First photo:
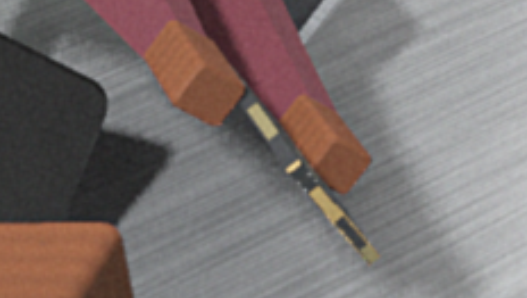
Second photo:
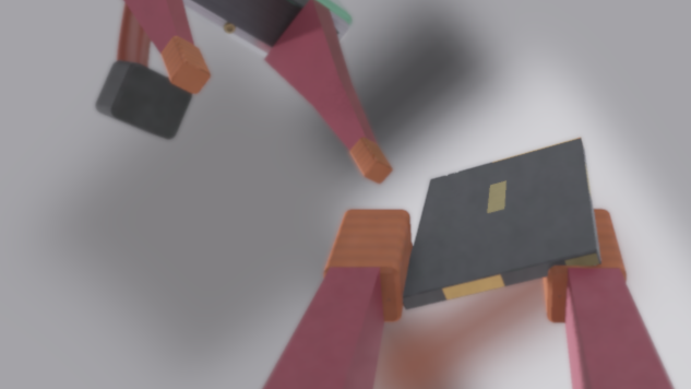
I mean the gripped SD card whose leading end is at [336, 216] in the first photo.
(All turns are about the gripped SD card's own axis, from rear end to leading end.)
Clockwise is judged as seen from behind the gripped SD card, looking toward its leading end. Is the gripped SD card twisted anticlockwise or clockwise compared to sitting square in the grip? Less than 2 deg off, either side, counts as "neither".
Anticlockwise
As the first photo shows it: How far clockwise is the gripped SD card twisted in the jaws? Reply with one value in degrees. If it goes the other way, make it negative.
18
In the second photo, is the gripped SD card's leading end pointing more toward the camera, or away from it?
Away
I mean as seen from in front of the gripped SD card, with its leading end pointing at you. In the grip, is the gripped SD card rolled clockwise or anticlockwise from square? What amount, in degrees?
Clockwise, 18 deg
